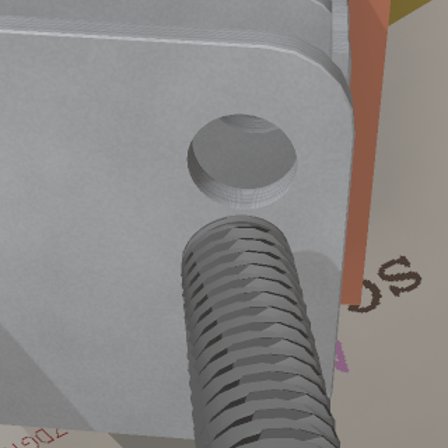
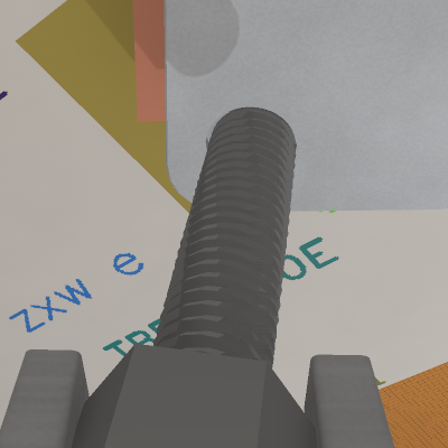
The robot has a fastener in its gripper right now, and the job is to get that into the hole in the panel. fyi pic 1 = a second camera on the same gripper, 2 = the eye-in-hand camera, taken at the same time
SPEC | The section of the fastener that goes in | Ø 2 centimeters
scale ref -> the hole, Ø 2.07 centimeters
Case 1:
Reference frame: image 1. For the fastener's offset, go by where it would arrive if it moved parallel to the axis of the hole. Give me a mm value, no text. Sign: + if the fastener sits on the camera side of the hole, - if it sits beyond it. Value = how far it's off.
-10
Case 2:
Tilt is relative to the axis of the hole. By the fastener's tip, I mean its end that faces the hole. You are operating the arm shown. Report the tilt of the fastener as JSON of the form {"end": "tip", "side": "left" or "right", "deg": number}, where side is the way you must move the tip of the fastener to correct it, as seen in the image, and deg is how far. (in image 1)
{"end": "tip", "side": "right", "deg": 12}
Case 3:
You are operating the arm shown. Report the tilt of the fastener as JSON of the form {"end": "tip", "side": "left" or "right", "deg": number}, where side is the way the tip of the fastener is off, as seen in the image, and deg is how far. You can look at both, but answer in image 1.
{"end": "tip", "side": "left", "deg": 12}
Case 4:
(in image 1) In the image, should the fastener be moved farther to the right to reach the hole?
No
